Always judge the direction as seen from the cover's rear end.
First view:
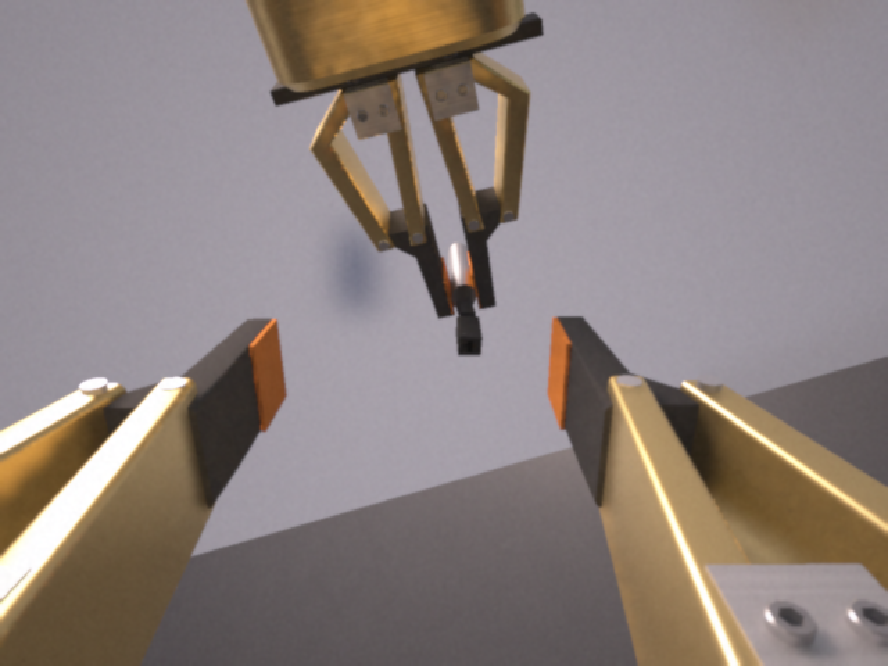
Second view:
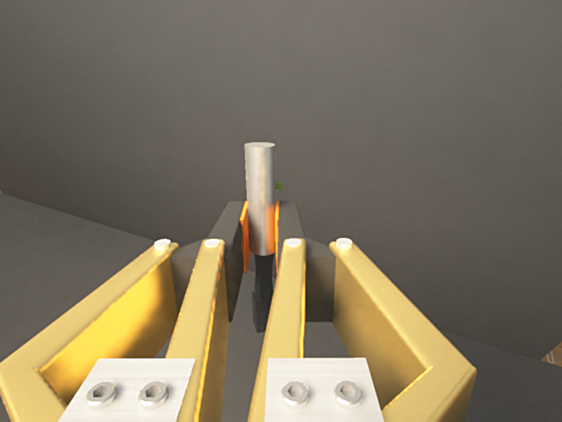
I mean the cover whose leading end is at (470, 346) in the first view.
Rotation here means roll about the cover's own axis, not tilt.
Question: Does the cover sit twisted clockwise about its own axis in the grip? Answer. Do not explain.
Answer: No
